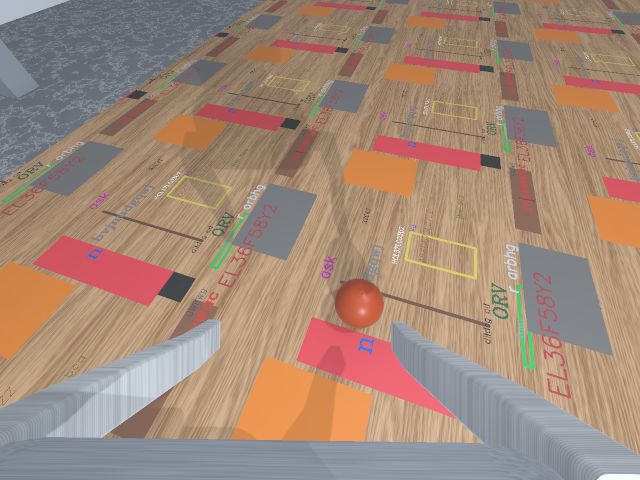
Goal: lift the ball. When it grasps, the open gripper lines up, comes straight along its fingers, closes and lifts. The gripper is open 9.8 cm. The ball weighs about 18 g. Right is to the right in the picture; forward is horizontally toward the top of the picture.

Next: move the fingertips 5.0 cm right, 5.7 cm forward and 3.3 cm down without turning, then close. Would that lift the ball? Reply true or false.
false
